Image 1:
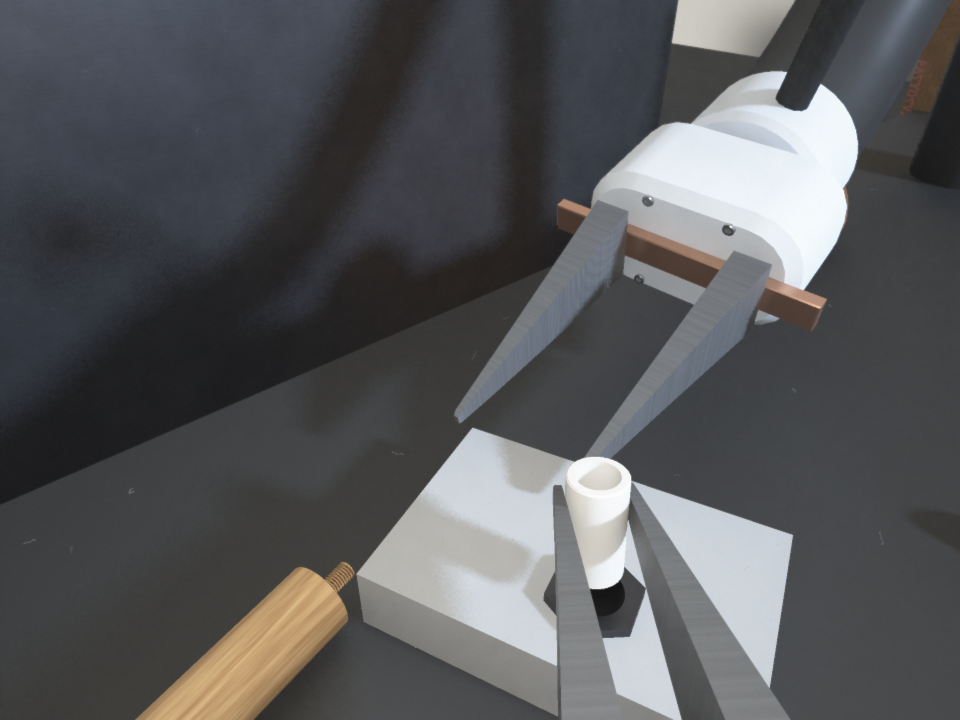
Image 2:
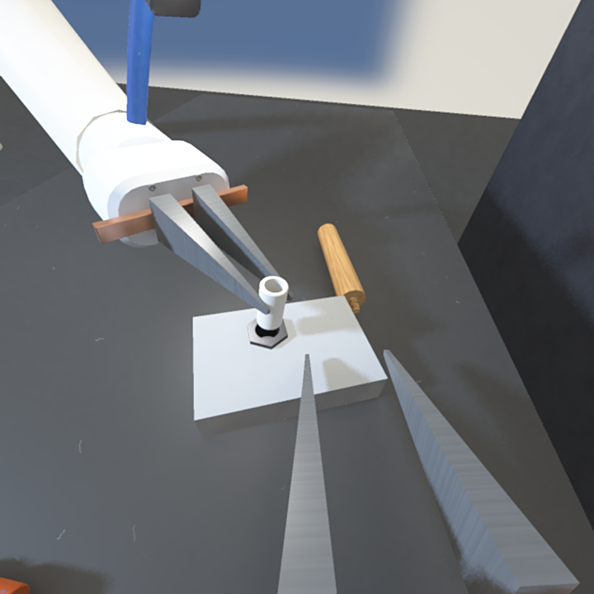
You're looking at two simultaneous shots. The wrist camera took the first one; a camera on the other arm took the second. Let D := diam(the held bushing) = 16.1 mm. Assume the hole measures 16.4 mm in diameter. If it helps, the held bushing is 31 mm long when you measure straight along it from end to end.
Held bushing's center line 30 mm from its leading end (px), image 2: [274, 286]
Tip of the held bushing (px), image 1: [593, 565]
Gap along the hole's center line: 9 mm
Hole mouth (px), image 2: [267, 329]

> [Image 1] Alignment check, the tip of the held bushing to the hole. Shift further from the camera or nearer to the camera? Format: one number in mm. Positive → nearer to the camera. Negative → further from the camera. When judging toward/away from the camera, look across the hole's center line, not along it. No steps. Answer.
1
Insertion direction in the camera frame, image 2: [-0.05, 0.72, 0.69]

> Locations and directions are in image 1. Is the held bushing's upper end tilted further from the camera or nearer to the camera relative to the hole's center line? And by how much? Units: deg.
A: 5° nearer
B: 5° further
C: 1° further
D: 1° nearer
B

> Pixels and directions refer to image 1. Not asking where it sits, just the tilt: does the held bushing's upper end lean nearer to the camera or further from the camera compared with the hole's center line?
Further
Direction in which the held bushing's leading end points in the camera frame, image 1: [0.04, 0.88, 0.48]
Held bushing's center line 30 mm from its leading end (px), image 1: [598, 478]
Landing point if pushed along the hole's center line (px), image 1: [589, 587]
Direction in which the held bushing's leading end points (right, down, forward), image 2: [-0.16, 0.68, 0.72]
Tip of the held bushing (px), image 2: [269, 319]
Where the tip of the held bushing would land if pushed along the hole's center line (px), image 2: [269, 329]
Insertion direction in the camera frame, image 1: [-0.01, 0.82, 0.57]

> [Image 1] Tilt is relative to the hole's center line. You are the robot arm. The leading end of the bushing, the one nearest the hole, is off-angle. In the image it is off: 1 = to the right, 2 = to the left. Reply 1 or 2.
1

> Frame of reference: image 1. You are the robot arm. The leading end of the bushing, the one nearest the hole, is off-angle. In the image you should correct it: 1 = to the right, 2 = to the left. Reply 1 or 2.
2
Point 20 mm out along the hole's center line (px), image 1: [603, 542]
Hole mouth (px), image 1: [595, 590]

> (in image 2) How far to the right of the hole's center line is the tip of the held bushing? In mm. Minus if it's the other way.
2

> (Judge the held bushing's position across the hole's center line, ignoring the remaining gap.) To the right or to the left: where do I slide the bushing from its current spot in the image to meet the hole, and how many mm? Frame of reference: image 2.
To the left, 2 mm
